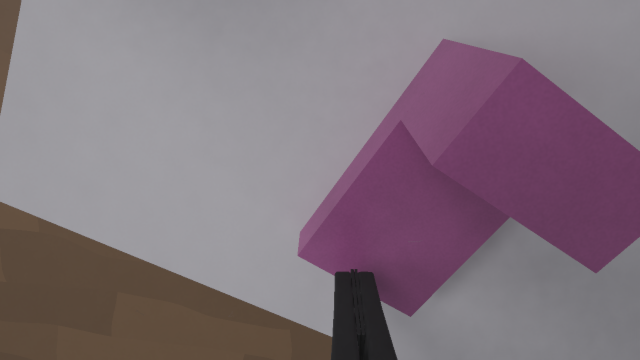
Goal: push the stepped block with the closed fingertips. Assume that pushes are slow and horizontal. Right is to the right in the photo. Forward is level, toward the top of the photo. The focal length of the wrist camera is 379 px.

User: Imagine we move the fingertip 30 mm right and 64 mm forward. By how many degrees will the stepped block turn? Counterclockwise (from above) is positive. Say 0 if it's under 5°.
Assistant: -26

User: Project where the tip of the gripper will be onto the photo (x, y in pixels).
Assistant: [480, 84]

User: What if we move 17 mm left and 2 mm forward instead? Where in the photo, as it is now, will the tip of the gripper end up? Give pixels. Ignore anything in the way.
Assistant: [300, 280]

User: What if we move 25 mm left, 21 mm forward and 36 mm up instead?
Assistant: [249, 319]
